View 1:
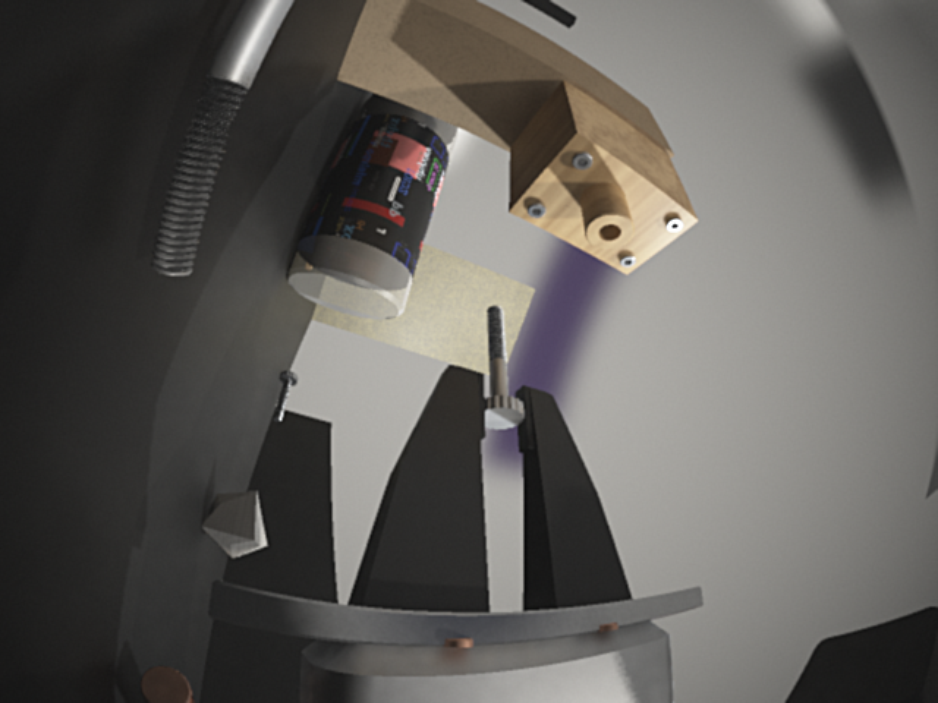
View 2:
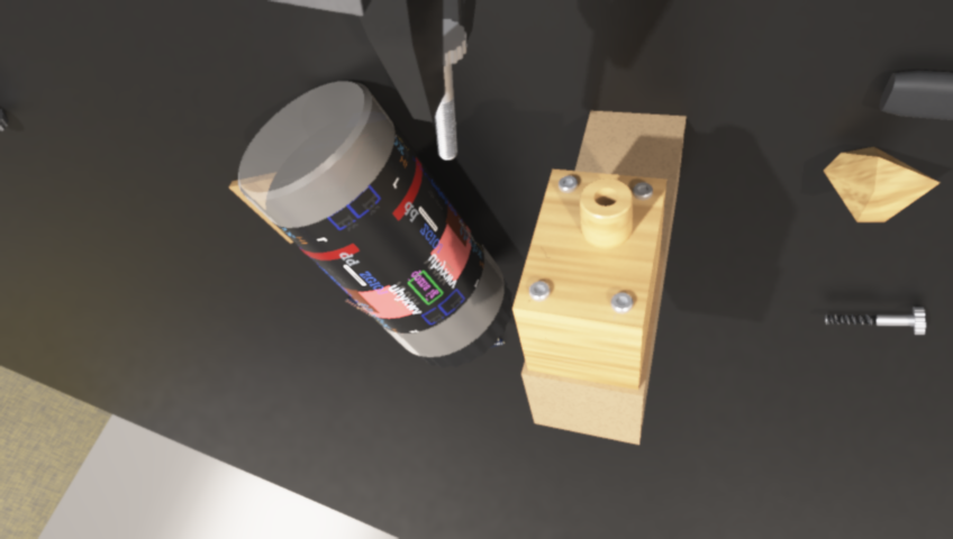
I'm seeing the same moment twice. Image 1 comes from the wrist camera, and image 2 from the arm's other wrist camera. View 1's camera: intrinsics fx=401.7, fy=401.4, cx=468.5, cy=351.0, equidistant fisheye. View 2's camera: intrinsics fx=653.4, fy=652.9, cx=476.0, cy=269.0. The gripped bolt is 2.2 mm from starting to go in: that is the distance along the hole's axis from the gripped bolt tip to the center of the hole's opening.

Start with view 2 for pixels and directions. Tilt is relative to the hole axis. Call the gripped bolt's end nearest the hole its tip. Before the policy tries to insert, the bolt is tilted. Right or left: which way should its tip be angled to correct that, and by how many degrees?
Right, 9 degrees
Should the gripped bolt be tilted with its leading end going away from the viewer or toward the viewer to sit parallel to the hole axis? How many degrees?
3° toward
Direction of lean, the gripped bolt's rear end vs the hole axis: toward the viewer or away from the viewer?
toward
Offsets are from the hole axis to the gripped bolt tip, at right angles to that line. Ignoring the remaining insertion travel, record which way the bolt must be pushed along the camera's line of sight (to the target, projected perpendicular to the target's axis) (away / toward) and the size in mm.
Toward, 22.4 mm
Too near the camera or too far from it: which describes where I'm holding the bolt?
Too far from it.
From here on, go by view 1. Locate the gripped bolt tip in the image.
(494, 310)
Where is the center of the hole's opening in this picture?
(609, 232)
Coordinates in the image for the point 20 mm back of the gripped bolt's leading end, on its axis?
(497, 363)
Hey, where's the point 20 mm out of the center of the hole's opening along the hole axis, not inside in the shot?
(622, 296)
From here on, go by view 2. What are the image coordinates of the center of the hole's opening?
(606, 197)
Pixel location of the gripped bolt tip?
(448, 152)
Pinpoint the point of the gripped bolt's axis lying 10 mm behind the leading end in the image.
(445, 125)
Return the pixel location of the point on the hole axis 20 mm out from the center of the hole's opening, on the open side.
(605, 136)
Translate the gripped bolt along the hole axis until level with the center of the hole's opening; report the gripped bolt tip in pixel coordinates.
(449, 158)
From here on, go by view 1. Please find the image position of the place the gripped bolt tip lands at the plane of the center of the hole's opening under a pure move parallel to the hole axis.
(495, 304)
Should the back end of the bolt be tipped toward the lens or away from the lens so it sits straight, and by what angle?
Away from the lens, 7°
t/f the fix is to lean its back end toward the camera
false
